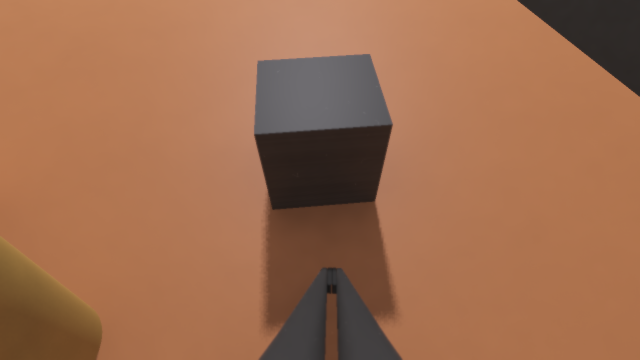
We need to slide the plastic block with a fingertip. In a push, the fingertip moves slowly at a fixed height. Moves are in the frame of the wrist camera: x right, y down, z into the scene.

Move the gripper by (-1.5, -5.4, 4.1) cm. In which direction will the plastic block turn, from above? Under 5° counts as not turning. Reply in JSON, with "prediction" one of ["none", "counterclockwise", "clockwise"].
{"prediction": "clockwise"}

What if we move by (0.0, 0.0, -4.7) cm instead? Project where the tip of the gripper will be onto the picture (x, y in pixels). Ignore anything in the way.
(337, 314)
